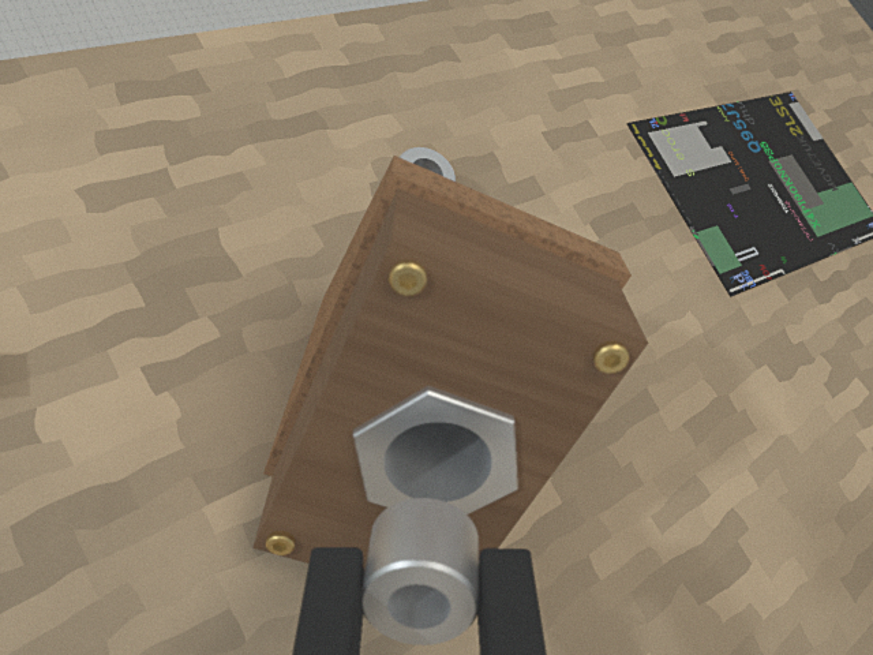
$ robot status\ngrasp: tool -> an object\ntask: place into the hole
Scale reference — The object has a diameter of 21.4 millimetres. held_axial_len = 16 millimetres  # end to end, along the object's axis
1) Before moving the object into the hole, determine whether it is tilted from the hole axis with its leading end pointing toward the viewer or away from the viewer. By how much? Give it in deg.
5° away
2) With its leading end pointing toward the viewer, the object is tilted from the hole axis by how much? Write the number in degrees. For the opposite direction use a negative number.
-5
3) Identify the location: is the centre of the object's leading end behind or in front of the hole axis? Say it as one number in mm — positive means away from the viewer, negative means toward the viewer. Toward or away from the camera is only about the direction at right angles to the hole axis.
4.4
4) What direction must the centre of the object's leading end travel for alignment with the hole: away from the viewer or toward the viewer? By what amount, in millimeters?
4.4 mm toward
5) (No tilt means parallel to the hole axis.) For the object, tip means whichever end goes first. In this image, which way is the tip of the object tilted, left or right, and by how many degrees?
Right, 3 degrees
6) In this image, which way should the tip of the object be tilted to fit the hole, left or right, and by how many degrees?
Left, 3 degrees
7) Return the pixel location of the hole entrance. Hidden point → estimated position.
(437, 464)
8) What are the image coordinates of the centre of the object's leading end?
(424, 539)
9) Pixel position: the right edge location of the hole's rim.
(491, 463)
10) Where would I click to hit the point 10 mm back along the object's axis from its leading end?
(421, 578)
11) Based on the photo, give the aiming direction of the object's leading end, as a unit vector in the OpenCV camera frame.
[0.05, -0.46, 0.89]
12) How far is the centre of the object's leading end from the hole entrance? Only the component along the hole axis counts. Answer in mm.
16.8 mm
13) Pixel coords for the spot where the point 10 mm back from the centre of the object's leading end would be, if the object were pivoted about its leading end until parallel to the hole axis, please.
(424, 581)
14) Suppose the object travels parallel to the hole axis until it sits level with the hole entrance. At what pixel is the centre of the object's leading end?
(425, 478)
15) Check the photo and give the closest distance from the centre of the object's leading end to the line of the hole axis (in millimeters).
5.2
